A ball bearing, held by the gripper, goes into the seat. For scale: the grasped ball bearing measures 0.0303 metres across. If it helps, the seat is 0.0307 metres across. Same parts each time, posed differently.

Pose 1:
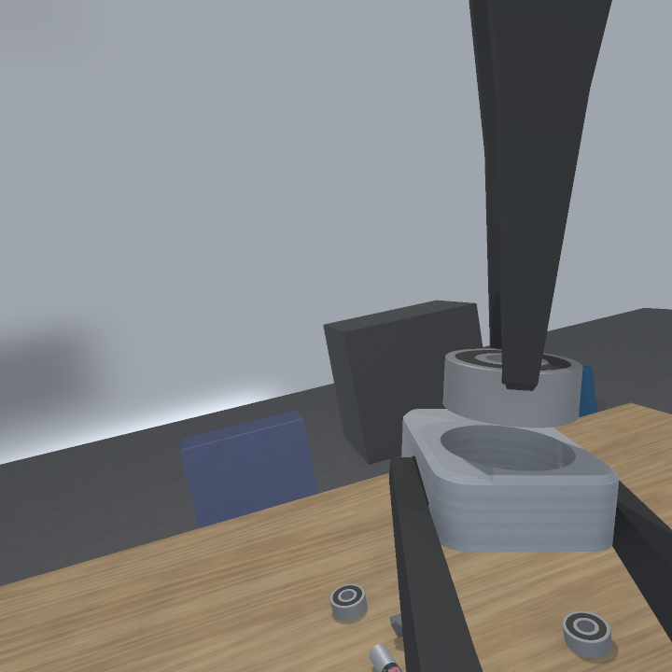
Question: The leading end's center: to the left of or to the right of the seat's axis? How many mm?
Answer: 0 mm

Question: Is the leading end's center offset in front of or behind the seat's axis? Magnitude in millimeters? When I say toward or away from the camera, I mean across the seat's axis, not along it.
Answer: 0 mm

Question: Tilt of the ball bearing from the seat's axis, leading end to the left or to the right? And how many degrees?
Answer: 0 degrees

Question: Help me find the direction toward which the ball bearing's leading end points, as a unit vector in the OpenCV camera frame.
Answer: [-0.02, 0.99, 0.14]

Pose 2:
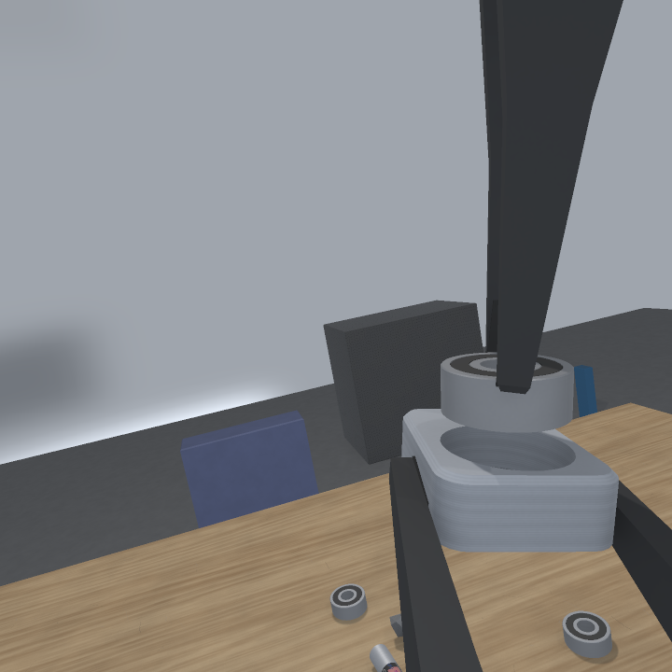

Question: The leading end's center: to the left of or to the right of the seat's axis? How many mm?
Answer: 1 mm left

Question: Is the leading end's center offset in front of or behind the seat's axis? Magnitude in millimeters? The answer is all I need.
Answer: 3 mm behind

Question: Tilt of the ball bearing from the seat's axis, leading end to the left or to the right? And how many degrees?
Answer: 3 degrees right

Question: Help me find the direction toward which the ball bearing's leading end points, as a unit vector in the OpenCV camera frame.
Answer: [0.04, 0.99, 0.16]

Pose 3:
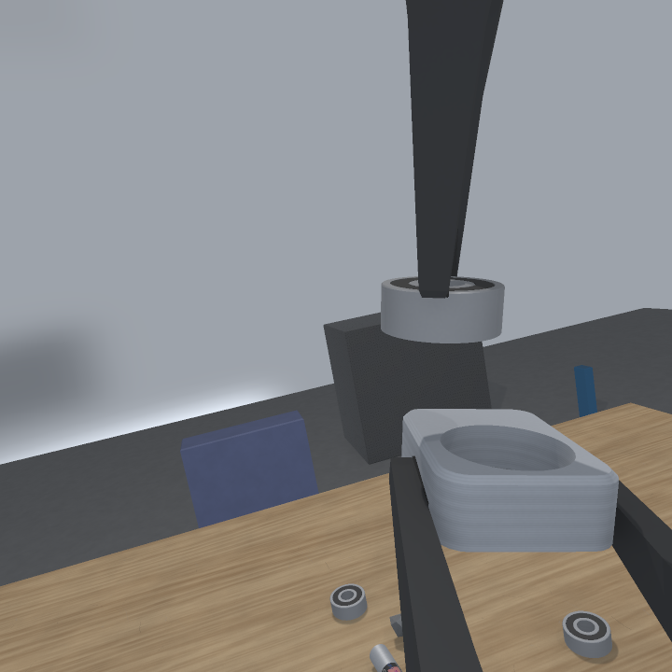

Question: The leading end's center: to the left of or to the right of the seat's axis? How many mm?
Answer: 17 mm left

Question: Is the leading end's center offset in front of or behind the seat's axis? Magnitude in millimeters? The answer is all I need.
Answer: 8 mm behind

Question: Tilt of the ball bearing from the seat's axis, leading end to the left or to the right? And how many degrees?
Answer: 0 degrees

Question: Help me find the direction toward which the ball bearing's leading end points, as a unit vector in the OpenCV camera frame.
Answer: [0.01, 0.97, 0.24]
